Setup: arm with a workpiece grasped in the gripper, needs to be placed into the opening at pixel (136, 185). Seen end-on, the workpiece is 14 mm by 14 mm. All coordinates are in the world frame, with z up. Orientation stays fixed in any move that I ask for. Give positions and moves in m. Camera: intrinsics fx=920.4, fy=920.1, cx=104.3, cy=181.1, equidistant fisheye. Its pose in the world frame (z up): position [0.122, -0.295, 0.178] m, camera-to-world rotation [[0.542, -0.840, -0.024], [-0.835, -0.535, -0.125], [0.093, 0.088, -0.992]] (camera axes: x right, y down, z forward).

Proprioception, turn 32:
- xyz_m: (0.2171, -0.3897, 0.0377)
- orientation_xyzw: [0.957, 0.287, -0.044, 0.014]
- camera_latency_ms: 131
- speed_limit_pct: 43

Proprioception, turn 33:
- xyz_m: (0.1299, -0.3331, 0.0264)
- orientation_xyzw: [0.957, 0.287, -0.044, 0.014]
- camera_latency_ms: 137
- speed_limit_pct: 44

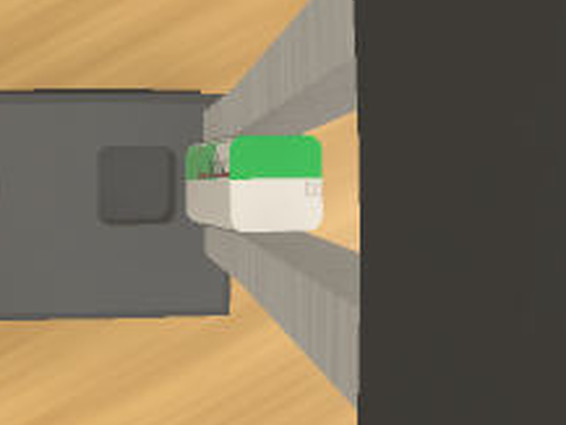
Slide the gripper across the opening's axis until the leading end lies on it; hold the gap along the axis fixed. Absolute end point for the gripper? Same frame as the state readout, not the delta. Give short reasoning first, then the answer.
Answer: Now at (0.1299, -0.3331, 0.0264)
Move by (-0.0090, 0.0126, 0.0000)
x: 0.1299 - 0.0090 = 0.1209
y: -0.3331 + 0.0126 = -0.3205
z: 0.0264 + 0.0000 = 0.0264
Final answer: (0.1209, -0.3205, 0.0264)
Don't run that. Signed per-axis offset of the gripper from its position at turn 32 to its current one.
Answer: (-0.0872, 0.0566, -0.0113)
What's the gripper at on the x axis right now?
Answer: 0.1299
